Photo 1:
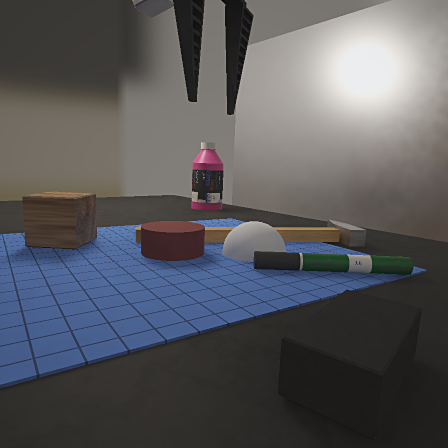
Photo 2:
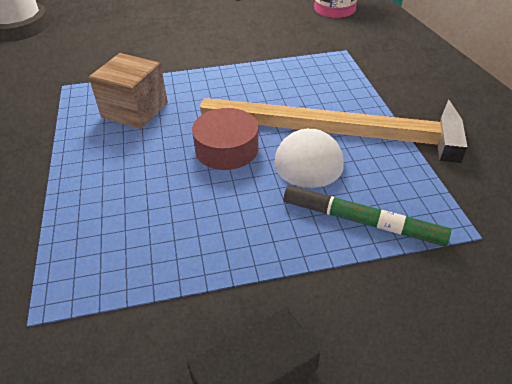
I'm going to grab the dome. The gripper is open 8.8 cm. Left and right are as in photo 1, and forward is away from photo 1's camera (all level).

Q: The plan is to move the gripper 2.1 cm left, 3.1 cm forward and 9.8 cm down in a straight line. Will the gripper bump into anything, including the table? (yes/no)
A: no
